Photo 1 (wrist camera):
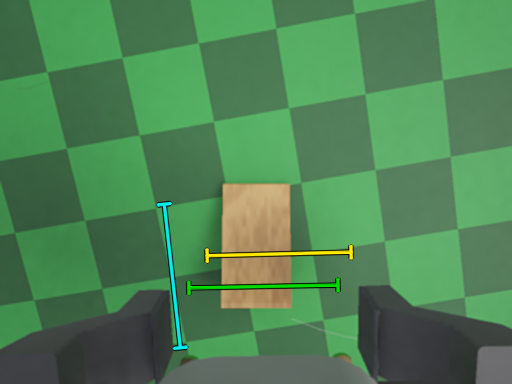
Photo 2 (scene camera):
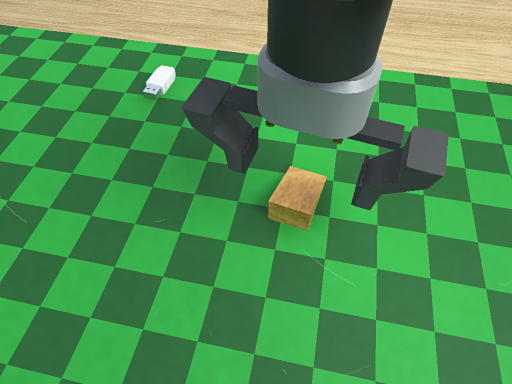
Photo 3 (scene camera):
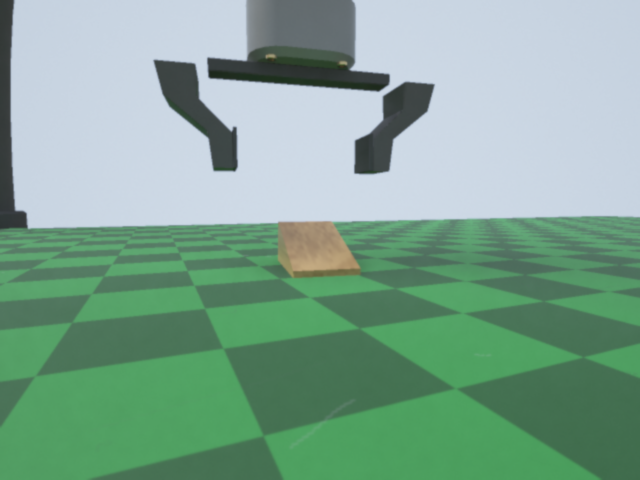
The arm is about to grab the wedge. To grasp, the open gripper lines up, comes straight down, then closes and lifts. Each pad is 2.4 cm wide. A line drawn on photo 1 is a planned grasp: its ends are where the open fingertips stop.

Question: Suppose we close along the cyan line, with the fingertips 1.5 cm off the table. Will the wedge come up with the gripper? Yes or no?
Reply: No

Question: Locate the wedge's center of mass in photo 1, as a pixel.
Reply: [256, 255]
